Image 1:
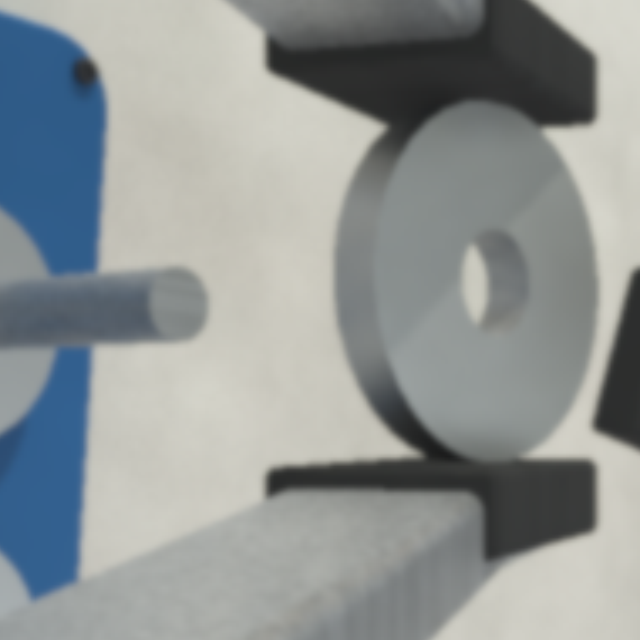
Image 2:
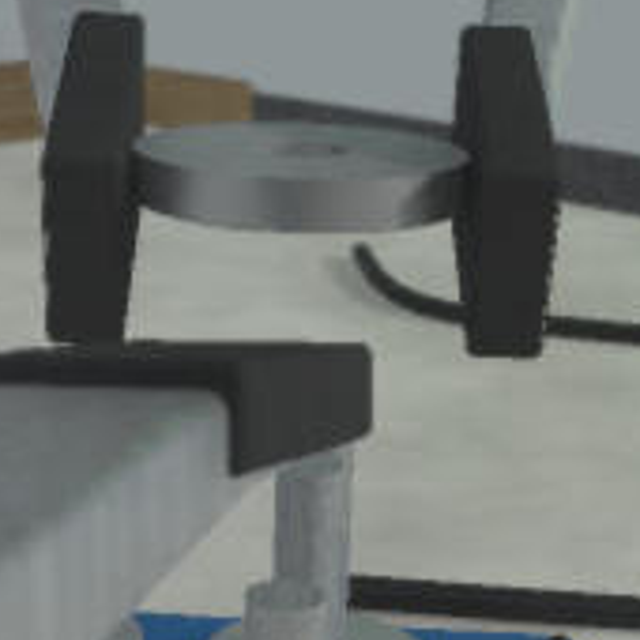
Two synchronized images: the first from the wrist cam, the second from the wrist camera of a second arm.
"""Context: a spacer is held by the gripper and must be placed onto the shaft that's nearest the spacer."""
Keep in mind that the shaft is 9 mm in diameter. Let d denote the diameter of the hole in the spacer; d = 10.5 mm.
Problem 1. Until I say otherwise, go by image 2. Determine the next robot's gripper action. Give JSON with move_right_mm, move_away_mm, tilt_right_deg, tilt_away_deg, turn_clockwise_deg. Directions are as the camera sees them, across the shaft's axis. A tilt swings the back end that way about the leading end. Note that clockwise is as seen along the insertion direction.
{"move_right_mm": 0.1, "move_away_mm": -2.1, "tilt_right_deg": 0, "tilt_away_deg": 0, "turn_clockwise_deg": 0}

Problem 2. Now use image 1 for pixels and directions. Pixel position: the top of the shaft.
(179, 304)

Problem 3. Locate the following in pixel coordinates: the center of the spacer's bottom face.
(454, 285)

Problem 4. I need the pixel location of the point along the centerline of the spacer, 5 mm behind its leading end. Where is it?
(493, 282)

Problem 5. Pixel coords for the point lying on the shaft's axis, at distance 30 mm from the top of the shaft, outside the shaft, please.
(368, 292)

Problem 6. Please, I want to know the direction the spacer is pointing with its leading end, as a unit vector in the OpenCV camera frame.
[-0.80, 0.00, 0.60]

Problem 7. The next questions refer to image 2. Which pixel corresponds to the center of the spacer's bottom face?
(299, 199)

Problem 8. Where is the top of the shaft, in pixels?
(285, 595)

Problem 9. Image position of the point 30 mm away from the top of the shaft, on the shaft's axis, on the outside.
(294, 330)

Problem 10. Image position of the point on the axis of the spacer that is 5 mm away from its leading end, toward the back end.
(300, 152)

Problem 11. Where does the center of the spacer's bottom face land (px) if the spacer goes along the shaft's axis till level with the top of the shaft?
(285, 588)

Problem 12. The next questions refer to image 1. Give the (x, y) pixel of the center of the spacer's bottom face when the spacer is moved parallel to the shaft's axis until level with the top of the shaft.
(165, 303)

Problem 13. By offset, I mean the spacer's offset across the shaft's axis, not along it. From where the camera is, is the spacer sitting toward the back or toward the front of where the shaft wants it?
front

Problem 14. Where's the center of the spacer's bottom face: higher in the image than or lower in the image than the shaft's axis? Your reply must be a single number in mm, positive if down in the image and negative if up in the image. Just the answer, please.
-0.2
